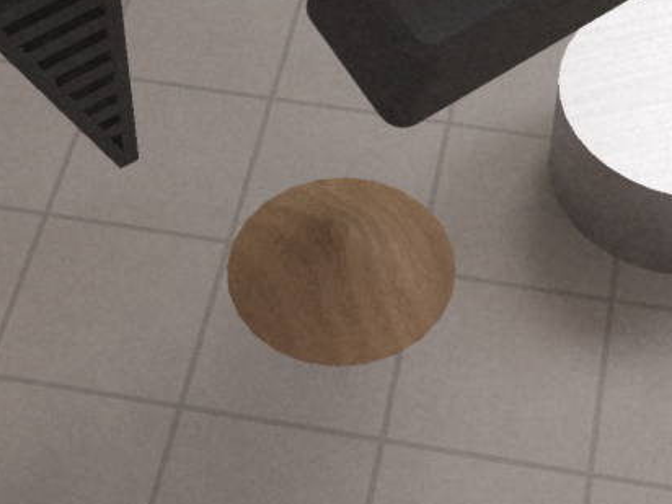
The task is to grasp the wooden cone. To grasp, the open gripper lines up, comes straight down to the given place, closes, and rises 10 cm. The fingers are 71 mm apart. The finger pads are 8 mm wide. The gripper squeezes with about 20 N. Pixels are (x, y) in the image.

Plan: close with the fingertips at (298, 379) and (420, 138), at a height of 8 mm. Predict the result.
It slips out of the fingers as they lift.
